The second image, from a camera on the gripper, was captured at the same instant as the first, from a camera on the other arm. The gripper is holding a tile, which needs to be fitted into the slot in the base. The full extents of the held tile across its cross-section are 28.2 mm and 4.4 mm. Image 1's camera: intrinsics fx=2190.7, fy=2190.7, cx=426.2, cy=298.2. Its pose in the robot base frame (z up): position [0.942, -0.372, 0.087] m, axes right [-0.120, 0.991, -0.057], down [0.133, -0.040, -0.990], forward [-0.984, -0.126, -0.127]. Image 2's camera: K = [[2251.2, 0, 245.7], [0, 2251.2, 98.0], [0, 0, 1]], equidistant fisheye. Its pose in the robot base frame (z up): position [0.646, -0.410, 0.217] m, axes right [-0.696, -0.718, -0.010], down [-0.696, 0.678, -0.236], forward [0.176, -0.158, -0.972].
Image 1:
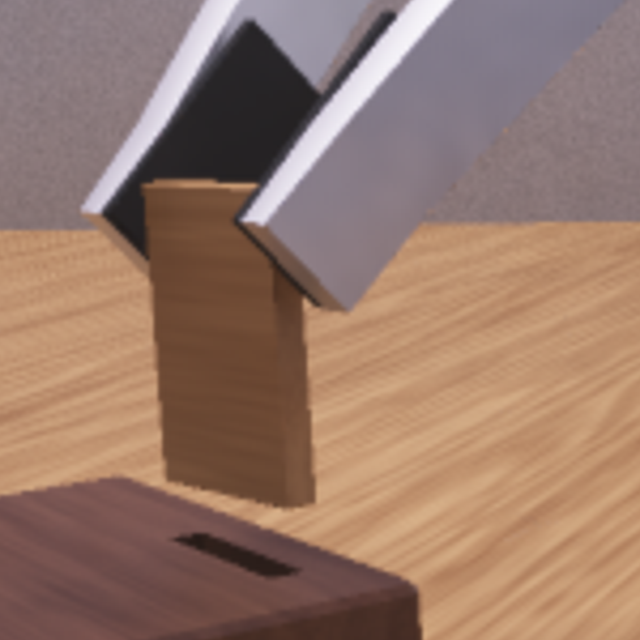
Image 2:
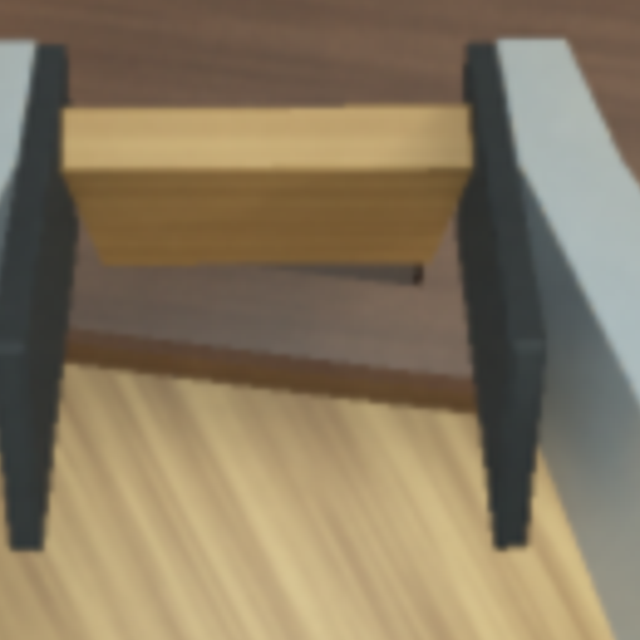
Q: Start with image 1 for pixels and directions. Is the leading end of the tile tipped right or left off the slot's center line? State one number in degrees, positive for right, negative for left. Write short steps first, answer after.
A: Leading end at (238, 492)
30 mm back along its center line: (222, 261)
If it were straight, that would be at (222, 261)
The difference has a component of 0.0 px left
At about 7.9 px/mm, that's 0.0 / 7.9 = 0.0 mm
Its top leans asin(0.0 / 30) = 0° that way
Answer: 0
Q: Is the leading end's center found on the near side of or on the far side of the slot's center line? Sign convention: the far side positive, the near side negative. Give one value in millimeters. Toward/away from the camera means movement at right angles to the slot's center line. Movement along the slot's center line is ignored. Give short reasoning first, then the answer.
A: Leading end at (238, 492), slot at (234, 554)
Gap along the axis ≈ 7.9 mm
Pushed straight in, it lands at (242, 552)
Its miss has a component of 1.7 px to the far side
Scale that way ≈ 1.83 px/mm
Offset = 1.7 / 1.83 = 0.9 mm
Answer: 0.9
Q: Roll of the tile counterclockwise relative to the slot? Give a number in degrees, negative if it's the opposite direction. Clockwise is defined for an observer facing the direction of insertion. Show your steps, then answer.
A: Across its leading end, its midline runs from (224, 495) to (252, 489)
Matched to the slot, that would run from (222, 495) to (253, 489)
So it's rolled about 8° counterclockwise
Answer: 8
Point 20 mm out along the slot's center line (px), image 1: (223, 401)
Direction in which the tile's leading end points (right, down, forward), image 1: [0.06, 0.99, 0.13]
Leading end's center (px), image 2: (267, 239)
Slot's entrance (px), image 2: (264, 240)
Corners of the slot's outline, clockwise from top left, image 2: (108, 192), (427, 232), (421, 287), (100, 247)
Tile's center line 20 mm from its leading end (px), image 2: (266, 194)
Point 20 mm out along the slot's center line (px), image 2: (263, 196)
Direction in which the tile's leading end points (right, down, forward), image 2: [0.01, 0.24, 0.97]
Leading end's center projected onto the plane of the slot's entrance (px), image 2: (267, 255)
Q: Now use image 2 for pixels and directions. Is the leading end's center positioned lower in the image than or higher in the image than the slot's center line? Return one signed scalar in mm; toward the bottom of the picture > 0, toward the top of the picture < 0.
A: 1.4
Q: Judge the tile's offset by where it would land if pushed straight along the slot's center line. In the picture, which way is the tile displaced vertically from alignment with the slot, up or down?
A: Down
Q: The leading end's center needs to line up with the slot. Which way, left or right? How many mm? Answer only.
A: 0.2 mm left
